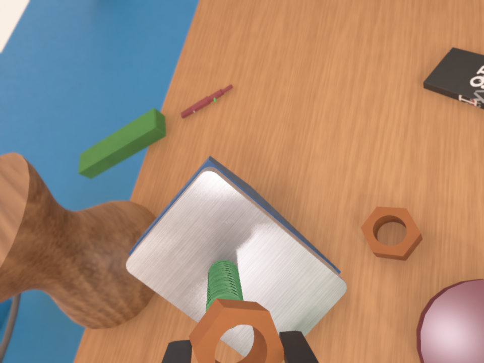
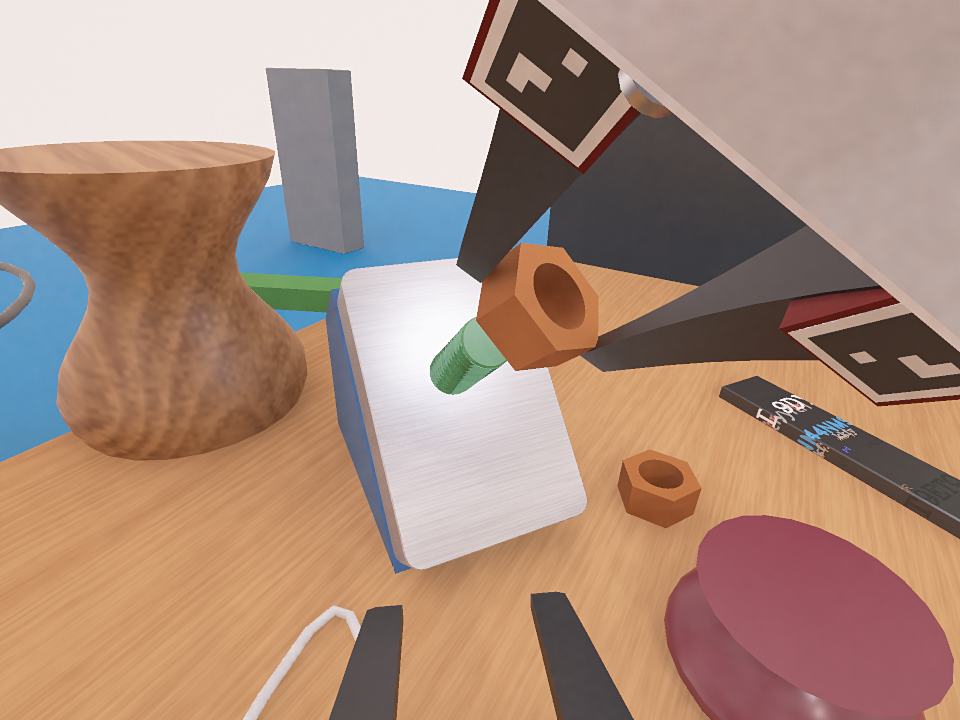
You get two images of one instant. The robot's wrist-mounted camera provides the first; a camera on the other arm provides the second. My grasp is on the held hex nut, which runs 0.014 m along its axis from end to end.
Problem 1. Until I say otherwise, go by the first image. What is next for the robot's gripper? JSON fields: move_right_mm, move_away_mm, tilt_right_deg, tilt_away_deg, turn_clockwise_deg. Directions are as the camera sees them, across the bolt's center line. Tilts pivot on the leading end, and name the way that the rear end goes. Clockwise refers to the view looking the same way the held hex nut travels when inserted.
{"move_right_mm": -1.5, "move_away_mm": 0.8, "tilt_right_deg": -12, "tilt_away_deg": 16, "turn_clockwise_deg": 0}
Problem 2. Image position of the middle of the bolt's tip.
[225, 312]
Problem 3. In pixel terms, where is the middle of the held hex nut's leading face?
[231, 338]
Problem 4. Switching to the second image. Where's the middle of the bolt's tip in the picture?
[488, 340]
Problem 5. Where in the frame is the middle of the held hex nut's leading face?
[520, 319]
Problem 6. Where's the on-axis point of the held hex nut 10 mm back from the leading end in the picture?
[548, 302]
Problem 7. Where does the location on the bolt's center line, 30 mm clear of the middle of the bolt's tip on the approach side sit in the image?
[535, 299]
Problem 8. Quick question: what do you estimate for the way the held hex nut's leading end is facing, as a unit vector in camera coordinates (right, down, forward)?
[-0.61, 0.34, 0.71]
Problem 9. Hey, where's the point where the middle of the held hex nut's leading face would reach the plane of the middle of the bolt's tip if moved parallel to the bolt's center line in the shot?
[494, 341]
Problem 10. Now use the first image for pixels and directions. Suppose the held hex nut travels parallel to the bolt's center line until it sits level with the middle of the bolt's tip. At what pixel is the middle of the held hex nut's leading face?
[229, 310]
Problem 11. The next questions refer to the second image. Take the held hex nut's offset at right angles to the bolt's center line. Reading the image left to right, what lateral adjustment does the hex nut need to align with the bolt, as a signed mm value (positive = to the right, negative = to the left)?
-1.7 mm
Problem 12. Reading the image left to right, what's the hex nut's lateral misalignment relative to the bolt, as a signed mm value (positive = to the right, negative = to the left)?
+1.7 mm
